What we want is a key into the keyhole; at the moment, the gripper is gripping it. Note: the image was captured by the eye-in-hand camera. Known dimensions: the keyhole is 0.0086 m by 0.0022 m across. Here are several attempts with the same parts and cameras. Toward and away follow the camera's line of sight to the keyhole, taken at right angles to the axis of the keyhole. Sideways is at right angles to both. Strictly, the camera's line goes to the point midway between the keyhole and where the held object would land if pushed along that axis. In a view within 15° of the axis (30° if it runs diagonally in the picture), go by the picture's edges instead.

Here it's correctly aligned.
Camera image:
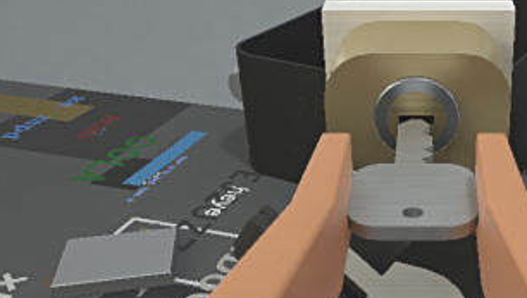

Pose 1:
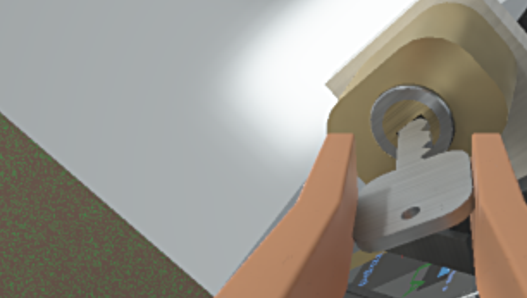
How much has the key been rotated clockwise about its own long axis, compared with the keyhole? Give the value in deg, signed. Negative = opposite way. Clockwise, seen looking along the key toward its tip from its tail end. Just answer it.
20
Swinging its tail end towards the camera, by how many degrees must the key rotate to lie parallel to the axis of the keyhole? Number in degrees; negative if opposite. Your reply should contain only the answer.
-6
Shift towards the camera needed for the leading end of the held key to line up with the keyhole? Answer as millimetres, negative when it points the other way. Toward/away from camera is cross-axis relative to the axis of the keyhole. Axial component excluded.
-2.2
